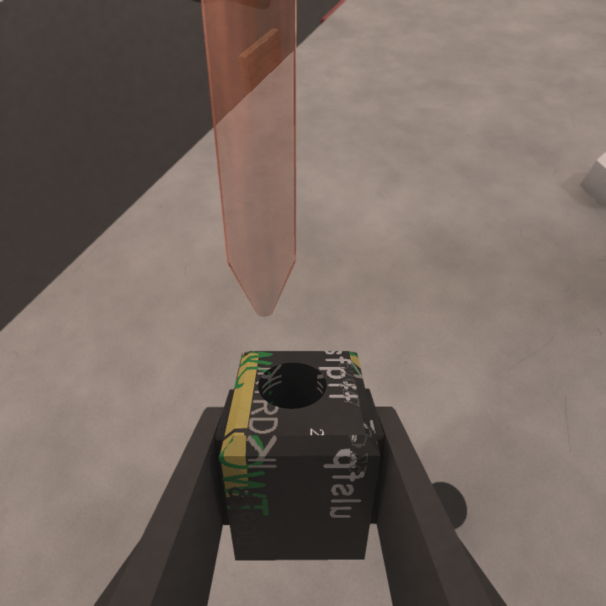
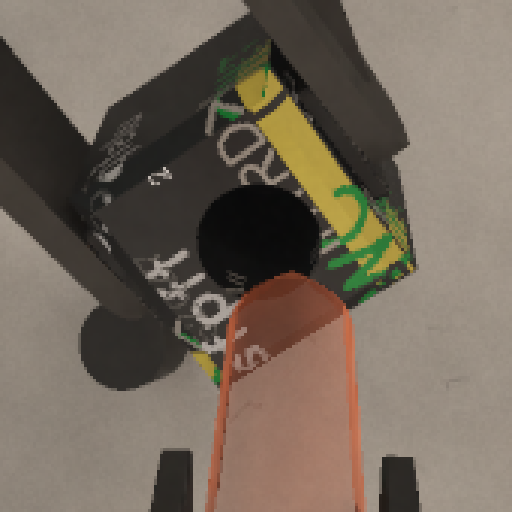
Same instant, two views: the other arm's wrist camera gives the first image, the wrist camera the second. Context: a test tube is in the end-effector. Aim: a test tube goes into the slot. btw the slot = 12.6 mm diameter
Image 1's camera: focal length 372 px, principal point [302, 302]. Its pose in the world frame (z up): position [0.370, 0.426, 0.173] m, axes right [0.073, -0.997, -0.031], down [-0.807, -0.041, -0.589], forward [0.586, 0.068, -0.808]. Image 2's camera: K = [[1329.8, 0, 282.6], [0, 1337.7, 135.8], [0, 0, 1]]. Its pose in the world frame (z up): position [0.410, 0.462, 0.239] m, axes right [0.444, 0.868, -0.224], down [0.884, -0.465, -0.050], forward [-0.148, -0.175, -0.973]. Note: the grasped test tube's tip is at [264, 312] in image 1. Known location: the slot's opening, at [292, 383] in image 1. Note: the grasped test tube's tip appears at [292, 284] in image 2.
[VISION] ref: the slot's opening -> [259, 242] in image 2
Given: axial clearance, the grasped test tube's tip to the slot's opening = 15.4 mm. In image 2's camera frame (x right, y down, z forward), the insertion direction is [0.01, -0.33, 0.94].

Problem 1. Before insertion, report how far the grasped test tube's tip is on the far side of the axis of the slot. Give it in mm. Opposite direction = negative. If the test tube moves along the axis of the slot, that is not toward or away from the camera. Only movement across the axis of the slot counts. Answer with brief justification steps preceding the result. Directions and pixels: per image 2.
Image 2: tip at [292, 284], slot at [259, 242]
Image 1: tip at [264, 312], slot at [292, 383]
Let g be the gap along the axis, d the offset away from image 2's camera, and s the offset to the right in image 2
s ≈ 3.3 mm
In image 2 it looks 3.5 mm out along the axis: 0.41 g + 0.91 d - 0.03 s = 3.5
In image 1 it looks 11.5 mm out along the axis: 0.75 g + 0.51 d + 0.41 s = 11.5
Solving: g = 15.6 mm, d = -3.1 mm
Answer: -3.1
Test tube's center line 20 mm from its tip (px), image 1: [258, 186]
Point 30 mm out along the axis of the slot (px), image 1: [290, 224]
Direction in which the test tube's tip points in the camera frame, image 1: [-0.01, 0.87, 0.48]
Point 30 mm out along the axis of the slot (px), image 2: [247, 397]
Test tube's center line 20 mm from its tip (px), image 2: [288, 402]
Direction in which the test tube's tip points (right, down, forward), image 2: [0.02, -0.33, 0.94]
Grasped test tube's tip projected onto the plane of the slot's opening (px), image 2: [293, 217]
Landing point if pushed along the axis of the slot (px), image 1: [268, 385]
